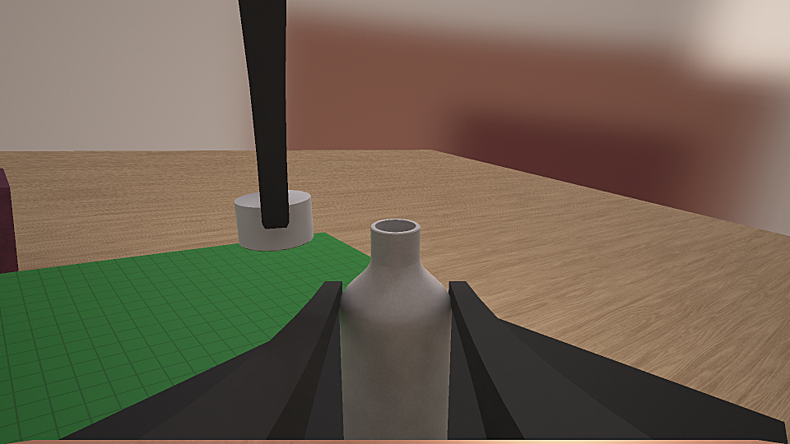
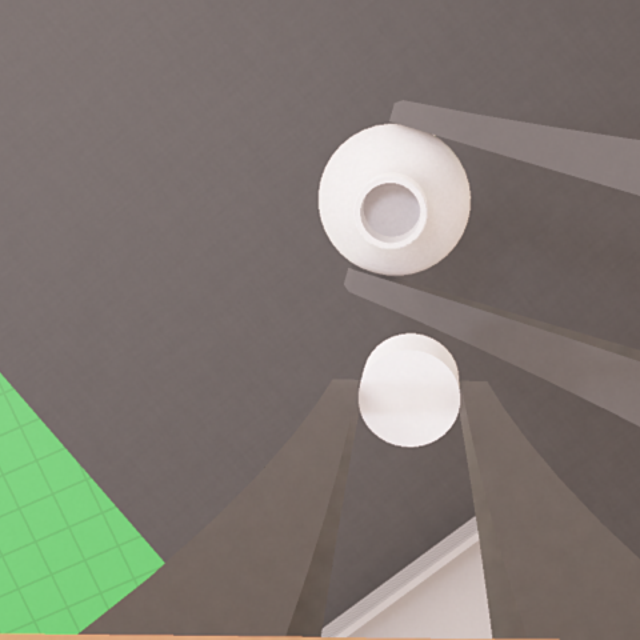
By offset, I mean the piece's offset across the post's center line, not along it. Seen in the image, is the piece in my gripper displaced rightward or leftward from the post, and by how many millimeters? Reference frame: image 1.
Leftward, 33.5 mm
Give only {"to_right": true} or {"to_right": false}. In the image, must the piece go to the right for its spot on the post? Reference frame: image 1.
{"to_right": true}
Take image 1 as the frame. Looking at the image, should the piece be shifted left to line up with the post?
No
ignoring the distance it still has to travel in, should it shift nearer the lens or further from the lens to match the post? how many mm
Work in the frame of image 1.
further from the lens, 9.7 mm
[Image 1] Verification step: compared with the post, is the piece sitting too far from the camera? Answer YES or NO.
NO
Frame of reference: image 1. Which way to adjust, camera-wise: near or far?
Far.
